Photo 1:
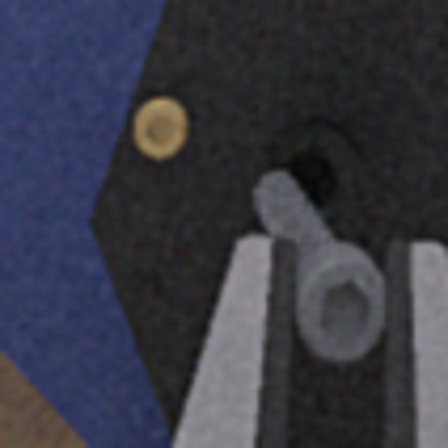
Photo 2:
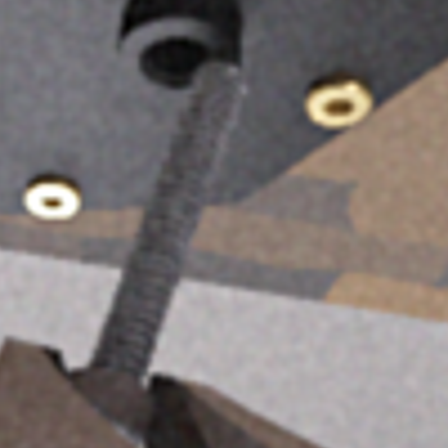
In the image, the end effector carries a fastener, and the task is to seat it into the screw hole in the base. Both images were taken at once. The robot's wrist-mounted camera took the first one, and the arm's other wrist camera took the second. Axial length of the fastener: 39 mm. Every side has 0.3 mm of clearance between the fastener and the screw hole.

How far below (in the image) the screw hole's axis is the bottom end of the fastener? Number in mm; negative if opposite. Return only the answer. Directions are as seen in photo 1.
+1
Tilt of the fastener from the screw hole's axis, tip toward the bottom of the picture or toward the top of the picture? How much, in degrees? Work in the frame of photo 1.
3° down
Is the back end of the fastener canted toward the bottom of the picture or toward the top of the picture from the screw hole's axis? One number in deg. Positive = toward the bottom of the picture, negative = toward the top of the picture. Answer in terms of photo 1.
-3
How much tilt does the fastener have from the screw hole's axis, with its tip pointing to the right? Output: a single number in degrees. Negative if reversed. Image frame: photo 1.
-12
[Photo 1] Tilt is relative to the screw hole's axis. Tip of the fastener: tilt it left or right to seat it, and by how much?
Right by 12°
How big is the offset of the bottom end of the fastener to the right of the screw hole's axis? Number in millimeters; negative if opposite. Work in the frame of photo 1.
-4
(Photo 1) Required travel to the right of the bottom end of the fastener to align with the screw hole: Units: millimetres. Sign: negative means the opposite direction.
+4
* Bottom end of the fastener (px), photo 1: [276, 197]
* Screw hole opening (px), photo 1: [312, 184]
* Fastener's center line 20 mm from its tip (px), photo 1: [306, 246]
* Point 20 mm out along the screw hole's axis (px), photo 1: [306, 244]
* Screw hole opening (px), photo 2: [177, 63]
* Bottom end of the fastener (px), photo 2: [221, 80]
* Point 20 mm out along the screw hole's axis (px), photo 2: [162, 236]
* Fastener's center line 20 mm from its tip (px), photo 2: [160, 248]
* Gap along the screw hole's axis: 2 mm
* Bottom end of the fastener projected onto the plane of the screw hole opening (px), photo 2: [222, 66]
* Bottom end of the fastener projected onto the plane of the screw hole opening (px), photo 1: [276, 192]
